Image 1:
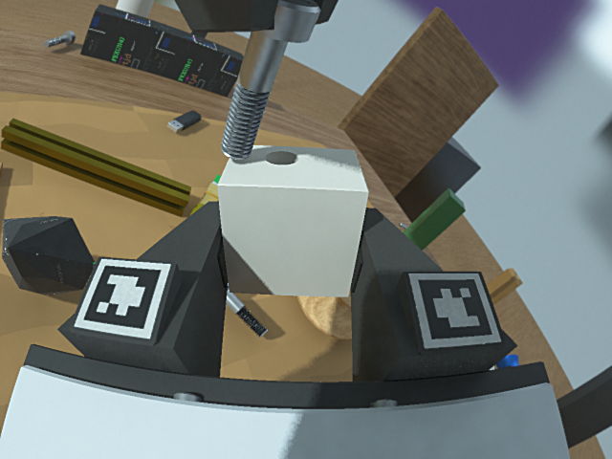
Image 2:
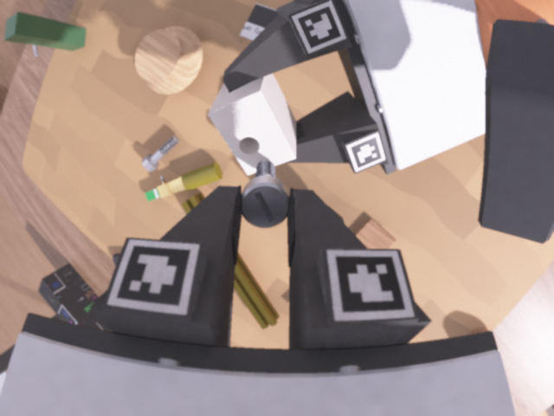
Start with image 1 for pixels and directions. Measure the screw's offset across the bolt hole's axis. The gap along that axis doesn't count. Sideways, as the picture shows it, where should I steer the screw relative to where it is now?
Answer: Further right
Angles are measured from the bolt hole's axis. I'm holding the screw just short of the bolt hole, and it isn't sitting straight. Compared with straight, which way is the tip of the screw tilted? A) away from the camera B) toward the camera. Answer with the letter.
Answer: A
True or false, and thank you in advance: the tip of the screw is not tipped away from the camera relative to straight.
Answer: False
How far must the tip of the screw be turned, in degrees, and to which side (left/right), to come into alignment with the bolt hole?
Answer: 14.7 degrees, right
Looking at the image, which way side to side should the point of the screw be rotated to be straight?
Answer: Right
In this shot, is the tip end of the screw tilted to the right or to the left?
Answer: It's tilted to the left.
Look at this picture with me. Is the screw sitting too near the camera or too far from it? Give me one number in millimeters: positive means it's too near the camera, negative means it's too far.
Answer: +0.9 mm
